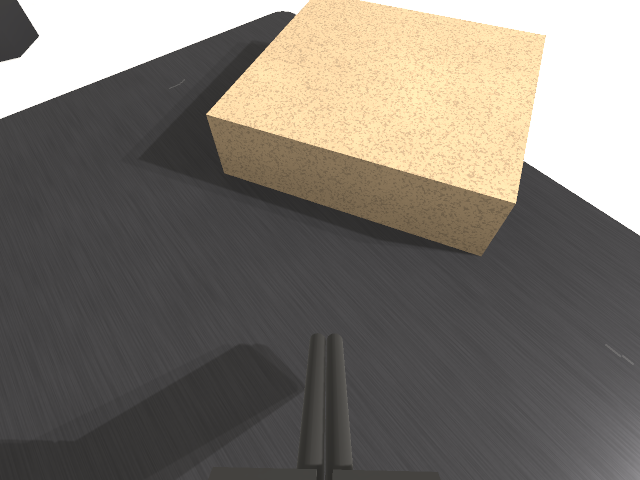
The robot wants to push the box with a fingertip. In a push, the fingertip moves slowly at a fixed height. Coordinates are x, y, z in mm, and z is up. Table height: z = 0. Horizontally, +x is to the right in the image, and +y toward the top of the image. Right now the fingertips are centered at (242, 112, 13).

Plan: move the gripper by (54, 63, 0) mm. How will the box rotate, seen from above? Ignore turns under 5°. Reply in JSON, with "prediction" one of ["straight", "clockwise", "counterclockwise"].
{"prediction": "counterclockwise"}

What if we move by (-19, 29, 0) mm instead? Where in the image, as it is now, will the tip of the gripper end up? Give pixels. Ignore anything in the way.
(264, 269)

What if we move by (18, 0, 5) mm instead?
(394, 354)

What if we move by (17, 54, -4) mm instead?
(371, 214)

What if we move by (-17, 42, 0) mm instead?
(275, 234)

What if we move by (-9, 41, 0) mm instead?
(299, 238)

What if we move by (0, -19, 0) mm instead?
(326, 435)
